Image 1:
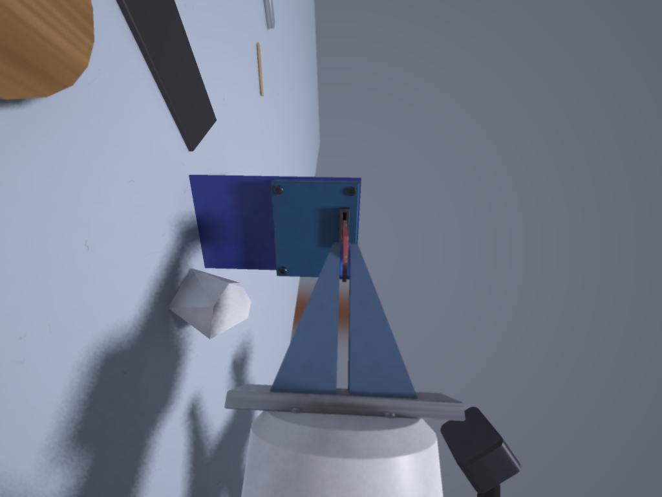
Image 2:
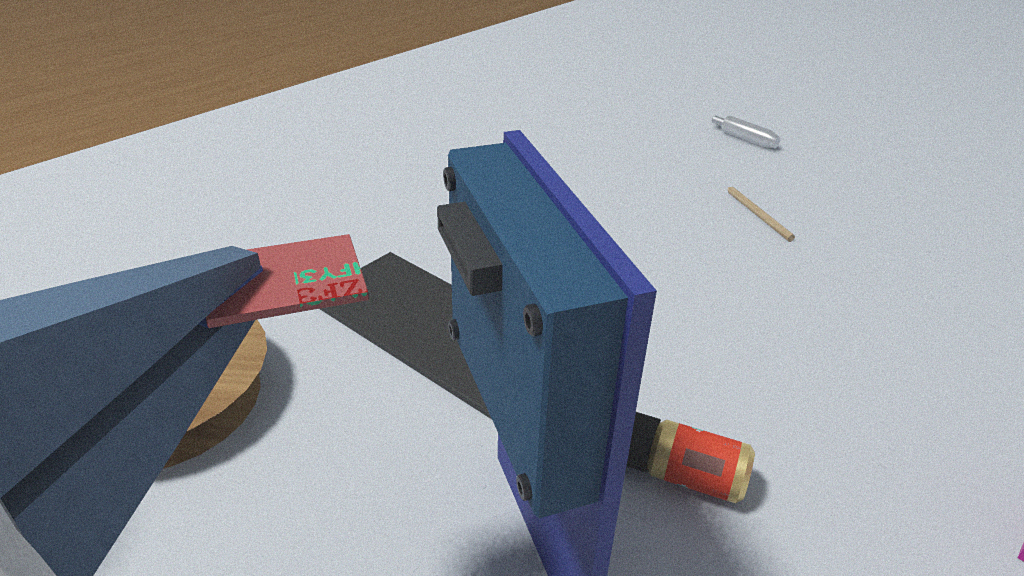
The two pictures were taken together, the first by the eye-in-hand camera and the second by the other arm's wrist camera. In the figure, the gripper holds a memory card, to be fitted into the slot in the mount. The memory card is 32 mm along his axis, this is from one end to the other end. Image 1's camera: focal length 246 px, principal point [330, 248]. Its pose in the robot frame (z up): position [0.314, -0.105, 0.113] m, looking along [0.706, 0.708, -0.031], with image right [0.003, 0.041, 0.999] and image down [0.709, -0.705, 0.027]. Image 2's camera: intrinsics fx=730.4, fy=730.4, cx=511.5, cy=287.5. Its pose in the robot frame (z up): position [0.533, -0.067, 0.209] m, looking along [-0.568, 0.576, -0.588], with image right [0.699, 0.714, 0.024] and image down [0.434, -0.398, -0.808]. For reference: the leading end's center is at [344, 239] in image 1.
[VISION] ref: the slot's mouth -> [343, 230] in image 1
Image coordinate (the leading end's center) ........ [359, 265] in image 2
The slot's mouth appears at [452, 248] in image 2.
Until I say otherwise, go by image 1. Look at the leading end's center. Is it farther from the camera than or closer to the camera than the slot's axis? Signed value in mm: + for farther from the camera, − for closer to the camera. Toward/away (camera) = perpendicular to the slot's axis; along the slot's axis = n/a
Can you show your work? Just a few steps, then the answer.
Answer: Image 1: leading end at [344, 239], slot at [343, 230]
Image 2: leading end at [359, 265], slot at [452, 248]
Let g be the gap along the axis, d the offset away from image 1's camera, and s the offset to the right in image 1
s ≈ -0.2 mm
In image 1 it looks 5.9 mm out along the axis: 0.27 g + 0.96 d = 5.9
In image 2 it looks 21.1 mm out along the axis: 0.98 g - 0.18 d - 0.11 s = 21.1
Solving: g = 21.5 mm, d = 0.1 mm
Answer: 0.1
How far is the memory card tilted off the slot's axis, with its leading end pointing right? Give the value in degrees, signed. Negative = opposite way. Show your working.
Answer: Leading end at [344, 239]
30 mm back along its center line: [345, 258]
If it were straight, that would be at [344, 258]
The difference has a component of 0.3 px right
At about 2.04 px/mm, that's 0.3 / 2.04 = 0.1 mm
Its back end leans asin(0.1 / 30) = 0° that way
Answer: 0
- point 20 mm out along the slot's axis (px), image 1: [344, 238]
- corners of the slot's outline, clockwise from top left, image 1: [342, 212], [346, 212], [345, 246], [341, 246]
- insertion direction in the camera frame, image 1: [0.04, -0.34, 0.94]
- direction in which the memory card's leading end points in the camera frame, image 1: [0.03, -0.34, 0.94]
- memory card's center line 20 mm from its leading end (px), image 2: [265, 280]
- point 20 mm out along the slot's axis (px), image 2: [366, 263]
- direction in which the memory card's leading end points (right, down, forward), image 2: [0.94, -0.17, 0.28]
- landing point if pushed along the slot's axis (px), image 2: [452, 249]
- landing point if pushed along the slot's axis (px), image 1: [343, 230]
